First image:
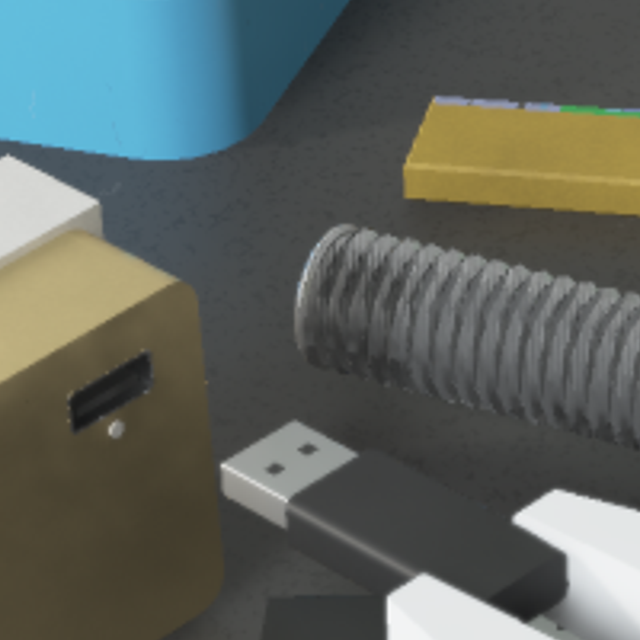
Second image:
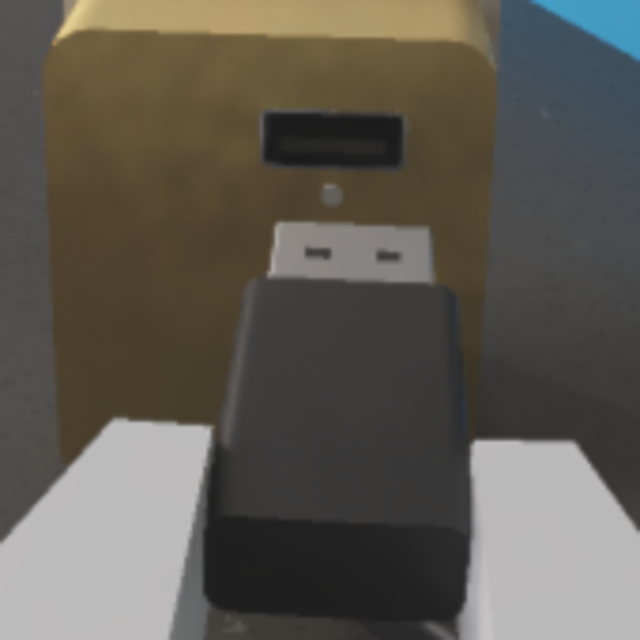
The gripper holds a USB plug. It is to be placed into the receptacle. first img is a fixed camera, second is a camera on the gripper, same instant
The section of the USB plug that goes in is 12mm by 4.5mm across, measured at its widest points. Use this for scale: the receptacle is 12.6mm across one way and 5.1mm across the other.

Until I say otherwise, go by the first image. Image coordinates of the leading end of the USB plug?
[258, 456]
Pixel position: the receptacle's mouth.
[111, 391]
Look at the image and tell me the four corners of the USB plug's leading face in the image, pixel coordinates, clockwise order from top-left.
[219, 463], [294, 418], [296, 450], [222, 495]
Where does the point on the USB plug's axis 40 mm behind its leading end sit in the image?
[507, 592]
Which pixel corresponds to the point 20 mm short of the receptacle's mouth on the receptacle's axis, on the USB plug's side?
[226, 455]
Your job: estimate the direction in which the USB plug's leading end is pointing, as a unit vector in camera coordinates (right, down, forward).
[-0.72, -0.36, 0.60]
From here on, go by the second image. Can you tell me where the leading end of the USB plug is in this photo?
[353, 249]
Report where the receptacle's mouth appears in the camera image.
[333, 140]
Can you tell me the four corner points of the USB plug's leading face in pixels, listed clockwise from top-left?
[277, 219], [431, 227], [428, 278], [275, 271]
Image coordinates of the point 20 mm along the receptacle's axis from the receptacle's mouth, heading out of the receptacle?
[325, 232]
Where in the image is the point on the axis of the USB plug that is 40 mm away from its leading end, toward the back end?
[337, 546]
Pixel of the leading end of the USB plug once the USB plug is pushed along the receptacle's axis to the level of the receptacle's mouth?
[358, 142]
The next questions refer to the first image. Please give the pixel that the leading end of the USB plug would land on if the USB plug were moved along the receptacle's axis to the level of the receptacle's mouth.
[125, 383]
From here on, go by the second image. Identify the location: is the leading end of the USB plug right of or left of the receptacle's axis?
right
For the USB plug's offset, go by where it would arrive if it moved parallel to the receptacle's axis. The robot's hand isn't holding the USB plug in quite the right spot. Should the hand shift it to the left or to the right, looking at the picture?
It should shift it to the left.
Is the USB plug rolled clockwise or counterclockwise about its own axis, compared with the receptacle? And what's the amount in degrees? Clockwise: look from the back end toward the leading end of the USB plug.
clockwise, 1°
